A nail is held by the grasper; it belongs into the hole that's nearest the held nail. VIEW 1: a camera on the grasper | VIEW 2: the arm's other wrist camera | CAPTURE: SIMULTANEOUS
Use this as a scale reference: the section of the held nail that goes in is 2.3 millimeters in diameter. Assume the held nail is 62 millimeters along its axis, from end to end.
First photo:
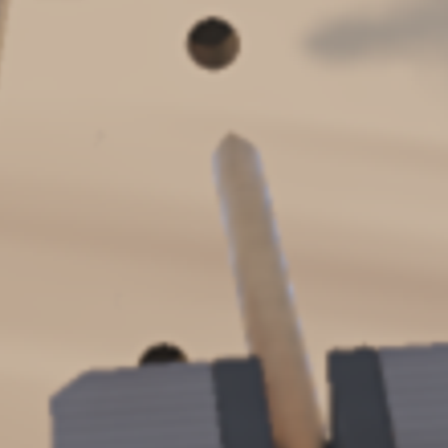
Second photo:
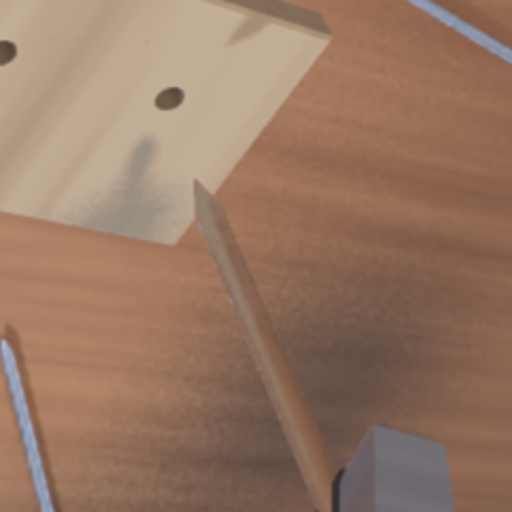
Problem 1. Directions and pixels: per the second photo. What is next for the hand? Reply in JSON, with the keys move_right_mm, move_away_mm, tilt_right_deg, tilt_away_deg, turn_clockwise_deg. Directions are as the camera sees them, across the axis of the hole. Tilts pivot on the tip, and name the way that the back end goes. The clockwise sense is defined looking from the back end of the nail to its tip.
{"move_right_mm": 0.7, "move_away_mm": 0.5, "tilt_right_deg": 0, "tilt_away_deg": 0, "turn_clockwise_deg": 0}
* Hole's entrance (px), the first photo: x=213, y=43
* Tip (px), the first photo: x=230, y=135
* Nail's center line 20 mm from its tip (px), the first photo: x=270, y=316
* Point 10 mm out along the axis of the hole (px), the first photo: x=228, y=116
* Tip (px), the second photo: x=195, y=180
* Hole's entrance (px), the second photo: x=169, y=98
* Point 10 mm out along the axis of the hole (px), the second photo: x=205, y=180
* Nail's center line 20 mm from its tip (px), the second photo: x=276, y=370
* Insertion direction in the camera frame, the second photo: [-0.37, -0.63, 0.68]
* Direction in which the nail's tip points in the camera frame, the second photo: [-0.37, -0.63, 0.68]
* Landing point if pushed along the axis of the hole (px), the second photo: x=160, y=98
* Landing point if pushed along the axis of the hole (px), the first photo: x=214, y=61
